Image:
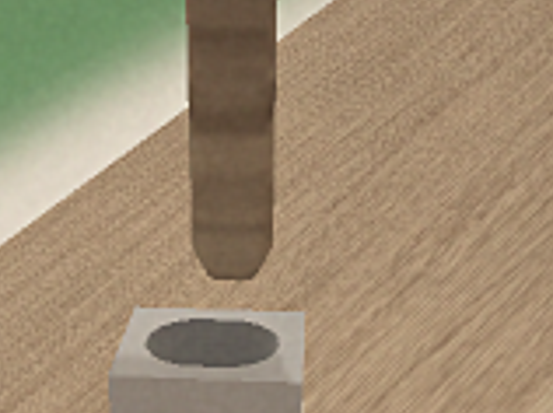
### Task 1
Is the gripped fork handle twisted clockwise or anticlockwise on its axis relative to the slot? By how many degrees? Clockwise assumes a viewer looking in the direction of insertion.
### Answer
0.0 degrees
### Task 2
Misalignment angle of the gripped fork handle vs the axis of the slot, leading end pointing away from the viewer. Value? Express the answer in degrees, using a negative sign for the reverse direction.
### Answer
0.2
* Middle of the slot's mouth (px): [212, 342]
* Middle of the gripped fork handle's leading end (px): [232, 274]
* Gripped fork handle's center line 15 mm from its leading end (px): [231, 159]
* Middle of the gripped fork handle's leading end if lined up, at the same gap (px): [211, 276]
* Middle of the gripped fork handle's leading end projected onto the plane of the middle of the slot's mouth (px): [232, 339]
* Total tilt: 0.2 degrees
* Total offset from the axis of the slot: 2.7 mm
